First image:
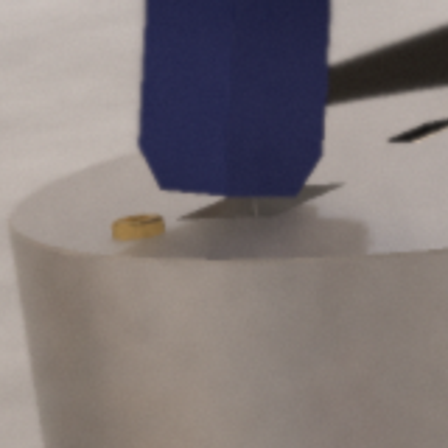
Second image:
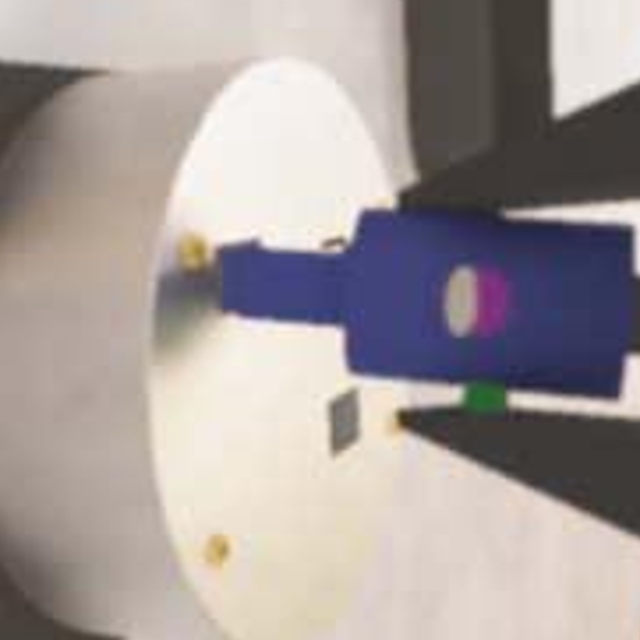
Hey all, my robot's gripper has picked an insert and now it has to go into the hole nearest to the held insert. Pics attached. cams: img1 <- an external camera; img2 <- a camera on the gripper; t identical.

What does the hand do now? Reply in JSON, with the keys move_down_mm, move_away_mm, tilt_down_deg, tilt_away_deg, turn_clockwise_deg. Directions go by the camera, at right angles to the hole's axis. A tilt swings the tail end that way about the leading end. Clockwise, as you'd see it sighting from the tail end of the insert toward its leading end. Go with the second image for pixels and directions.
{"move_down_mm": -0.9, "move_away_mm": 6.2, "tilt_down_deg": -5, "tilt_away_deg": -12, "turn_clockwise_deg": -9}
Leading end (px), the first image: (228, 193)
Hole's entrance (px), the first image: (262, 201)
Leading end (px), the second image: (233, 281)
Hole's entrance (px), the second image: (241, 275)
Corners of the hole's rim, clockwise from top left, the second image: (213, 245), (261, 235), (266, 303), (219, 318)
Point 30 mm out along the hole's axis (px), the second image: (429, 272)
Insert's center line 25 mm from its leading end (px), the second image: (402, 295)
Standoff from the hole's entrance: 2.0 mm
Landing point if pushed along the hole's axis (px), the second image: (221, 281)
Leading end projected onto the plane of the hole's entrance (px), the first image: (231, 214)

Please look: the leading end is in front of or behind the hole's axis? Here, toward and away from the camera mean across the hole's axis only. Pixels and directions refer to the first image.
In front

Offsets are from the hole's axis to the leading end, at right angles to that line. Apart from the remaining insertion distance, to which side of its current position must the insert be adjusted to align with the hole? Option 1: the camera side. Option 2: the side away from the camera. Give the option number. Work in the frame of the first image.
2
